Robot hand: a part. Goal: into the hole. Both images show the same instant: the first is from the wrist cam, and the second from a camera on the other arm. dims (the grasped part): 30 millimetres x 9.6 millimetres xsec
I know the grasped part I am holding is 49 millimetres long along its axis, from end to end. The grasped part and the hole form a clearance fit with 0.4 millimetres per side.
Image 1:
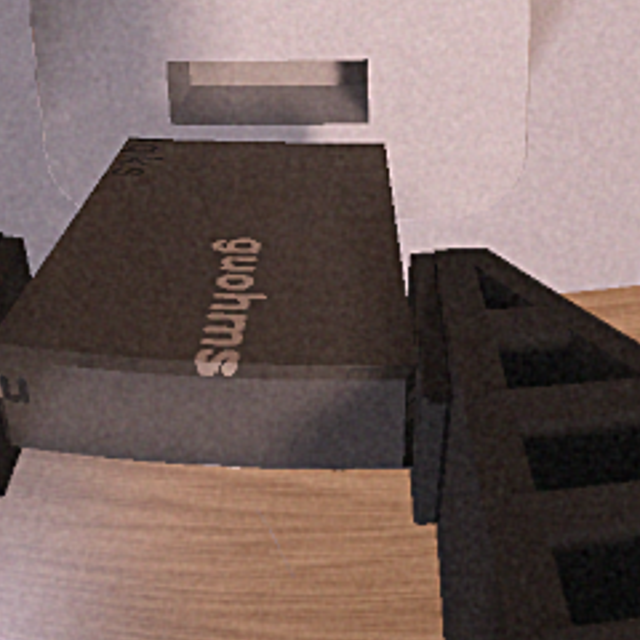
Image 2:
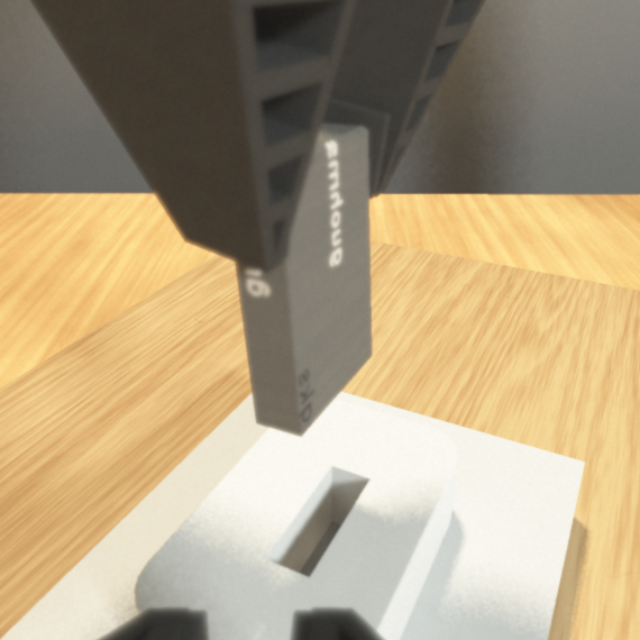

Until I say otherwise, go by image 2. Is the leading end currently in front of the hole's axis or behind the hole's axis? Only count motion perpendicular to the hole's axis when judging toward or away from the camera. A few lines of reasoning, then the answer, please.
Image 2: leading end at [318, 390], hole at [321, 515]
Image 1: leading end at [256, 177], hole at [267, 93]
Let g be the gap along the axis, d the offset away from image 2's camera, and s the offset to the right in image 2
s ≈ -0.1 mm
In image 2 it looks 24.0 mm out along the axis: 0.68 g + 0.73 d = 24.0
In image 1 it looks 10.1 mm out along the axis: 0.34 g - 0.65 d + 0.68 s = 10.1
Solving: g = 33.4 mm, d = 1.8 mm
So: Behind

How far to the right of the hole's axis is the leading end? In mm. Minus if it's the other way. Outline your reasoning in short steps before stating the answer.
Leading end at [318, 390], hole at [321, 515]
Gap along the axis ≈ 33.3 mm
Pushed straight in, it lands at [321, 509]
Its miss has a component of 0.3 px to the left
Scale that way ≈ 4.46 px/mm
Offset = 0.3 / 4.46 = 0.1 mm
So: -0.1

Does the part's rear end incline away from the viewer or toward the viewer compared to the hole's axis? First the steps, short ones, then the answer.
If it were straight, the part would be seen about 54° from end-on
It's seen about 56° from end-on
Its rear end leans 56 - 54 = 2° away from the viewer, so its leading end points toward the viewer
So: Away
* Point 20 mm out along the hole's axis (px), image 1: [254, 142]
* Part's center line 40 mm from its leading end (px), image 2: [305, 193]
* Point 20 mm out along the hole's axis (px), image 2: [320, 447]
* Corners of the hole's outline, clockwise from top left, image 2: [331, 465], [370, 478], [309, 577], [264, 559]
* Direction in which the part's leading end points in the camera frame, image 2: [0.03, 0.88, 0.48]
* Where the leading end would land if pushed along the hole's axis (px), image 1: [277, 87]

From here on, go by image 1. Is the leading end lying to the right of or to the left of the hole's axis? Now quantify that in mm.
Right, 1.2 mm

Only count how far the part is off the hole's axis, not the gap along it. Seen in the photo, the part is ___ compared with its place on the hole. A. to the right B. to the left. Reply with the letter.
A

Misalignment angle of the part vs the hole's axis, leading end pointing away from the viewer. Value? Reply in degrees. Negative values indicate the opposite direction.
3

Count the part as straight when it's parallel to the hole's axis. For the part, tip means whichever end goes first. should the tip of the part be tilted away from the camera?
no
